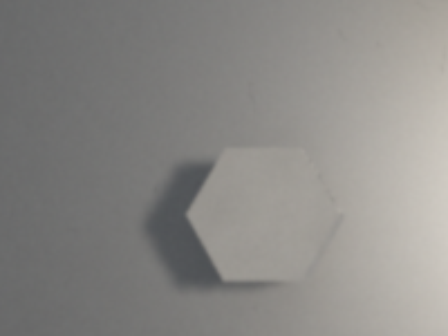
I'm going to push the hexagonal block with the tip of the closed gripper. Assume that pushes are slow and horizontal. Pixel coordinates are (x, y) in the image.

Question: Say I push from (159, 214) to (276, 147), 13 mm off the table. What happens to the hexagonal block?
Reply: It slides, and turns clockwise by about 60° (seen from above).
